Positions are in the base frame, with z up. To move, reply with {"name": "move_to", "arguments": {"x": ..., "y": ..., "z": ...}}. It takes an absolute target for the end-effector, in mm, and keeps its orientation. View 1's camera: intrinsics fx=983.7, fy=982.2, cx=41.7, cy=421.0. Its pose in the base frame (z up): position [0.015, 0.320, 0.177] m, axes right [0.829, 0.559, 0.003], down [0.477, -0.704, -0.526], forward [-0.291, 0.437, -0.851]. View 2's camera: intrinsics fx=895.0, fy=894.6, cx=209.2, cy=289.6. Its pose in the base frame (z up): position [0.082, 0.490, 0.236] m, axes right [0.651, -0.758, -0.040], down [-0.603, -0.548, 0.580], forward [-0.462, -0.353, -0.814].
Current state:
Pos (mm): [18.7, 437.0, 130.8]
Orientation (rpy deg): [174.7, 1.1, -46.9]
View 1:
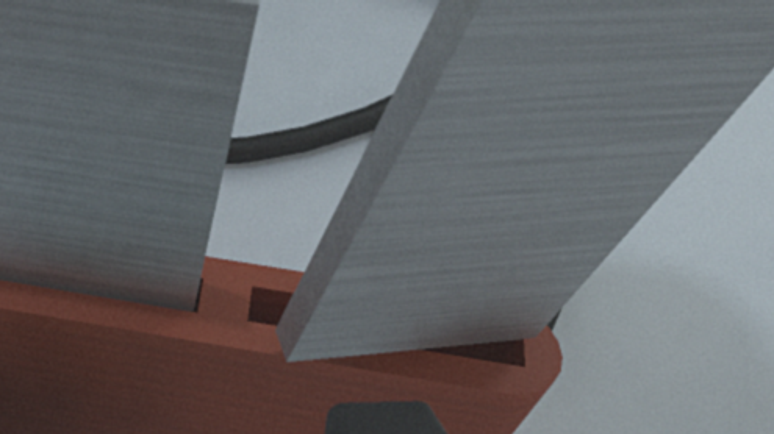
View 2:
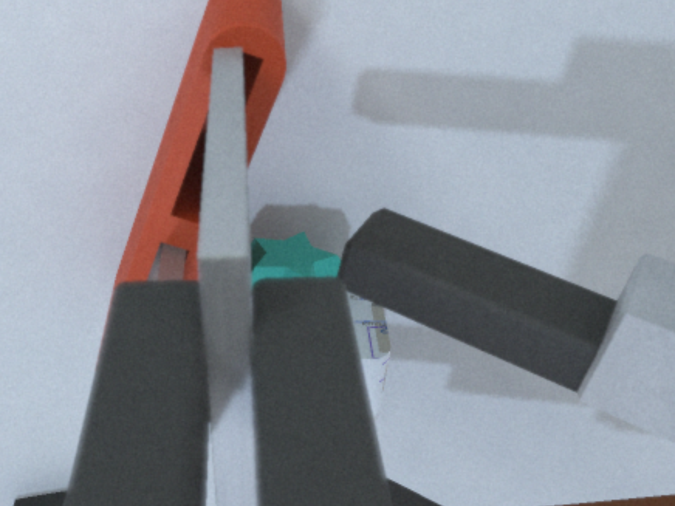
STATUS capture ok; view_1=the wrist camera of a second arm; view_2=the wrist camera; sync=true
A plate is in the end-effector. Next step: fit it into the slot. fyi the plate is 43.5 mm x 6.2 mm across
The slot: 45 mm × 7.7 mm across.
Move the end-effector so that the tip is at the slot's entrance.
{"name": "move_to", "arguments": {"x": 14.9, "y": 439.4, "z": 127.8}}
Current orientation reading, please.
[174.7, 1.1, -46.9]
